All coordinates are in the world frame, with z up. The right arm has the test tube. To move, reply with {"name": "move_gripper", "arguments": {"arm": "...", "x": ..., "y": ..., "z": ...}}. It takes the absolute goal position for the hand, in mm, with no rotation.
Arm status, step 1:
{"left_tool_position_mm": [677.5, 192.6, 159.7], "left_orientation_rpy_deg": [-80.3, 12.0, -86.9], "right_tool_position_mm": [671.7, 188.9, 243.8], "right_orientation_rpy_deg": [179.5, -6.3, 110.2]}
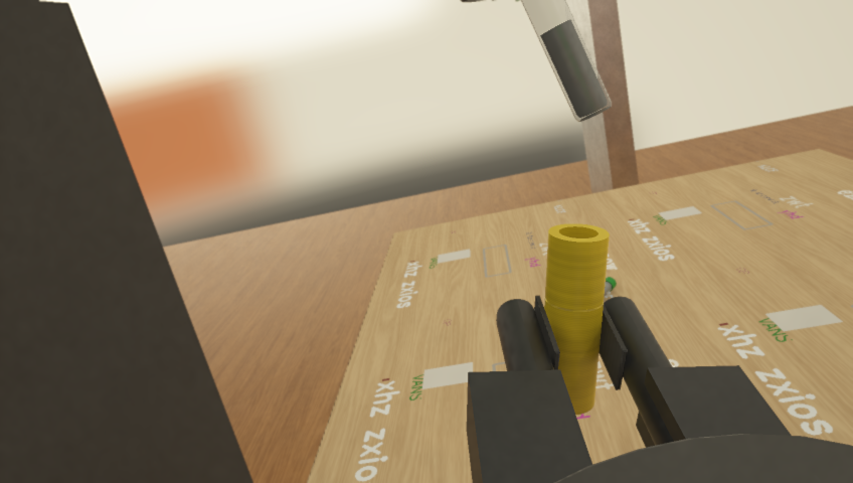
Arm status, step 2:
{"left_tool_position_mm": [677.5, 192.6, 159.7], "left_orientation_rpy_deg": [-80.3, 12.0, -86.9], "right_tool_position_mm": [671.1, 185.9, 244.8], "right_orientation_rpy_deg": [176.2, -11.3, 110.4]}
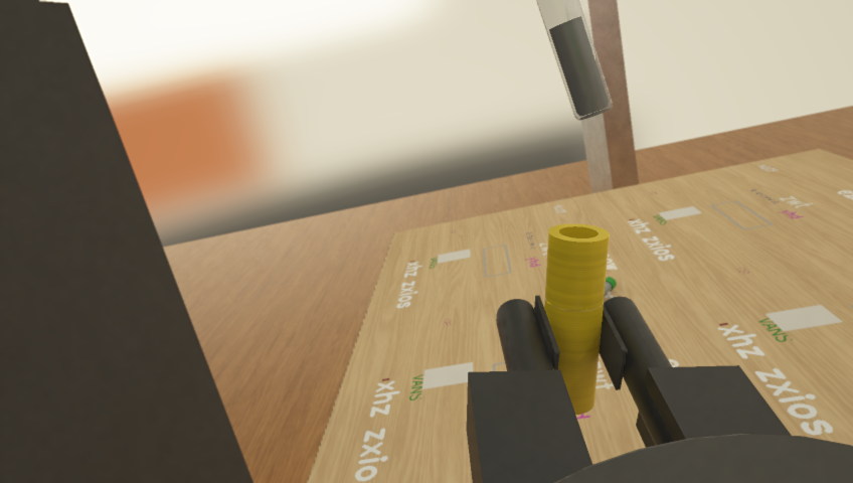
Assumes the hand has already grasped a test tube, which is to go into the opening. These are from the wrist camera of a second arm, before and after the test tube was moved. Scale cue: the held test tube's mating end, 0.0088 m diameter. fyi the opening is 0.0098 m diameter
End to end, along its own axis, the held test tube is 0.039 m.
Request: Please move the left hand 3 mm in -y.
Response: {"name": "move_gripper", "arguments": {"arm": "left", "x": 677.5, "y": 189.6, "z": 159.7}}
